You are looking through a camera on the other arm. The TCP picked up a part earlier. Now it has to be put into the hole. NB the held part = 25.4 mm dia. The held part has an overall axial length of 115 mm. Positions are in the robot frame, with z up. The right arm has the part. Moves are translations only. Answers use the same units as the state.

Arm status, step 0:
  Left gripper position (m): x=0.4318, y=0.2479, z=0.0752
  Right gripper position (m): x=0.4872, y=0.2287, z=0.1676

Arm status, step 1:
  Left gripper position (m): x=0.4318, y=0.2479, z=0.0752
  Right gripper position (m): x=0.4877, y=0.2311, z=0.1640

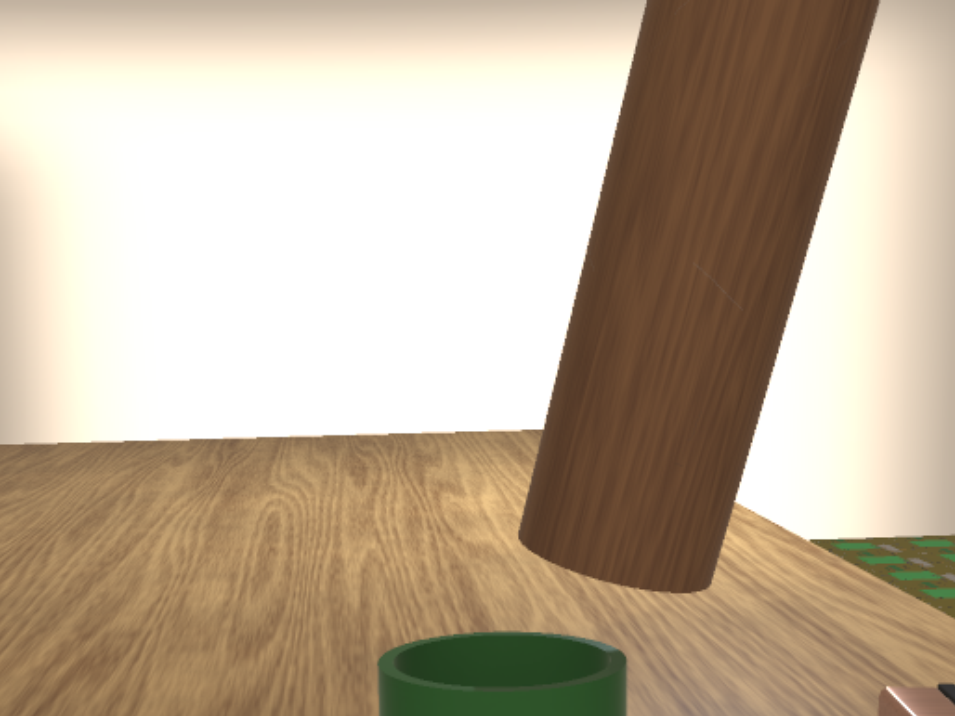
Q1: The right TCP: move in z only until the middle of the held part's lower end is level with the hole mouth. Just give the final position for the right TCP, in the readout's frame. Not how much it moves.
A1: x=0.4877, y=0.2311, z=0.1542
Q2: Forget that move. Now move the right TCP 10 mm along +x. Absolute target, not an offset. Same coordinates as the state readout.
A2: x=0.4977, y=0.2311, z=0.1640
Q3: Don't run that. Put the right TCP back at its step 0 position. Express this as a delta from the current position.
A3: x=-0.0005, y=-0.0024, z=0.0036
